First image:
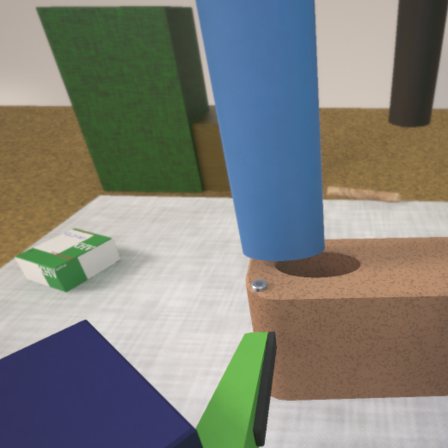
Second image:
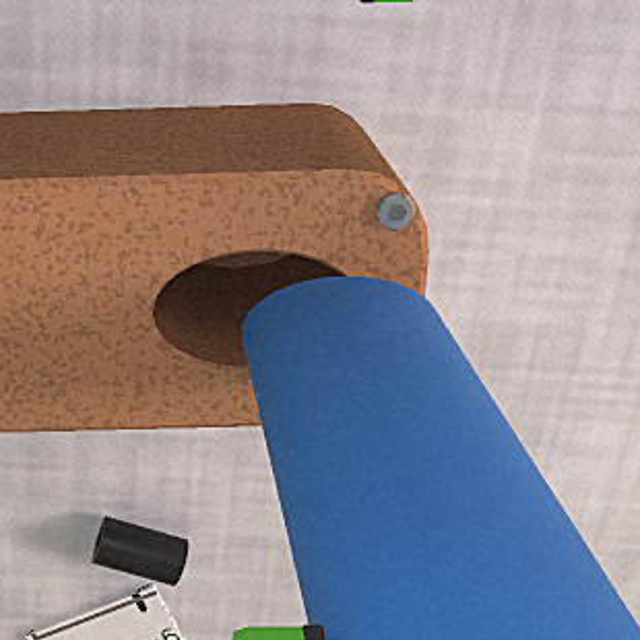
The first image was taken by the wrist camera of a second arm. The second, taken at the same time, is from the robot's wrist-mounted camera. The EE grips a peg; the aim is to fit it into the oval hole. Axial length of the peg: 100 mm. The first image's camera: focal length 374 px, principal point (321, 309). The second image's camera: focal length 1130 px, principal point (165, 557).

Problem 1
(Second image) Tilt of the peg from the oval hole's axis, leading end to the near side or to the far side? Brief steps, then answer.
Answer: Leading end at (340, 330)
50 mm back along its center line: (418, 511)
If it were straight, that would be at (402, 500)
The difference has a component of 15.2 px to the far side
At about 8.17 px/mm, that's 15.2 / 8.17 = 1.9 mm
Its rear end leans asin(1.9 / 50) = 2° that way, so its leading end points to the near side
Answer: near side
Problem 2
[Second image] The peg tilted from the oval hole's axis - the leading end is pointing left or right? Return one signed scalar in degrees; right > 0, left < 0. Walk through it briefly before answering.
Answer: Leading end at (340, 330)
50 mm back along its center line: (418, 511)
If it were straight, that would be at (402, 500)
The difference has a component of 13.5 px right
At about 9.75 px/mm, that's 13.5 / 9.75 = 1.4 mm
Its rear end leans asin(1.4 / 50) = 2° that way, so its leading end points left
Answer: -2
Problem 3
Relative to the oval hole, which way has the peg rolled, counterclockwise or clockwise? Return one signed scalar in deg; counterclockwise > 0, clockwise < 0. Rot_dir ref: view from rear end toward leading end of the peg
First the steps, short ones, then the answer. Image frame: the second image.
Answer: Across its leading end, its midline runs from (242, 332) to (438, 329)
Matched to the oval hole, that would run from (242, 334) to (438, 326)
So it's rolled about 2° clockwise
Answer: -2
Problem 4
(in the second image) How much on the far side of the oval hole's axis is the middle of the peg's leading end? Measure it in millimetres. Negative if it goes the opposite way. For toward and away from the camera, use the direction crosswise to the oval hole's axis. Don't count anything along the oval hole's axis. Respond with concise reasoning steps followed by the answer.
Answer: The second image: leading end at (340, 330), oval hole at (255, 311)
The first image: leading end at (283, 249), oval hole at (318, 263)
Let g be the gap along the axis, d the offset away from the second image's camera, and s the offset to the right in the second image
s ≈ 11.0 mm
In the second image it looks 5.1 mm out along the axis: 0.34 g + 0.94 d - 0.09 s = 5.1
In the first image it looks 4.8 mm out along the axis: 0.85 g + 0.5 d - 0.16 s = 4.8
Solving: g = 5.0 mm, d = 4.7 mm
Answer: 4.7
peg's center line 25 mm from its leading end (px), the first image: (275, 176)
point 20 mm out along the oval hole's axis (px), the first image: (317, 209)
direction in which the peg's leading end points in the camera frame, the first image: [0.04, 0.80, 0.60]
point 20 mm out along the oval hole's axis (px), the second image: (265, 363)
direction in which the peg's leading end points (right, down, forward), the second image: [-0.03, -0.55, 0.84]
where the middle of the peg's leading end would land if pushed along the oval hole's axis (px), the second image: (336, 318)
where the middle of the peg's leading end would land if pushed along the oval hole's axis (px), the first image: (284, 261)
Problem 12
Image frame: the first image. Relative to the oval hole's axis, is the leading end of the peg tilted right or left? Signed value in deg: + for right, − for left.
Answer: 2
